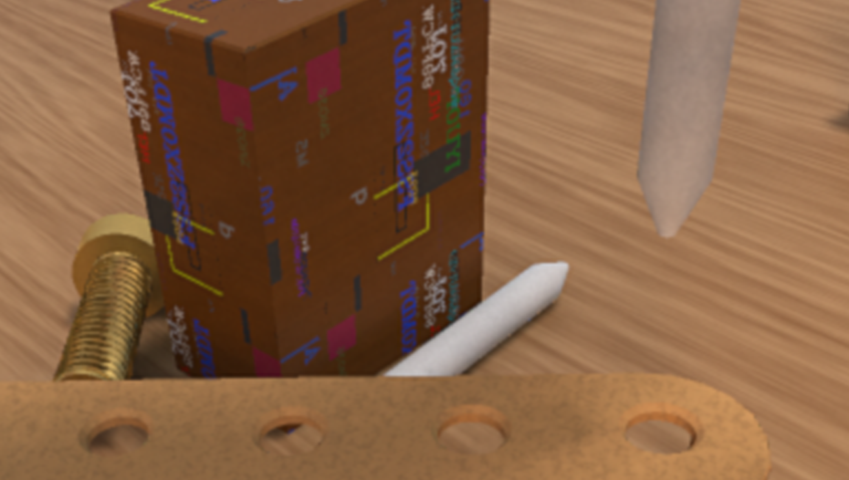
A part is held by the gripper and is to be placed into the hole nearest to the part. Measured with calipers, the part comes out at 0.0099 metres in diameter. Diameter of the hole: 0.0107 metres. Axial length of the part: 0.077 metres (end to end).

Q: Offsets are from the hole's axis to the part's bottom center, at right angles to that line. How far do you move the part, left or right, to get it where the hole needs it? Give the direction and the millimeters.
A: 3 mm right
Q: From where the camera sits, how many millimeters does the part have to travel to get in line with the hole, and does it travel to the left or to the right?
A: 3 mm, to the right
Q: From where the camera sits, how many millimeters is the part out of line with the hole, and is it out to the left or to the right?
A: 3 mm, to the left
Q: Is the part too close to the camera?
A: No.
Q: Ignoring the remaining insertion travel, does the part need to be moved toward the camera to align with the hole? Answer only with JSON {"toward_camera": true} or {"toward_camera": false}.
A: {"toward_camera": true}
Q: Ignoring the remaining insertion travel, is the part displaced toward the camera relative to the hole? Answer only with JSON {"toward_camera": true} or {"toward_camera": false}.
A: {"toward_camera": false}
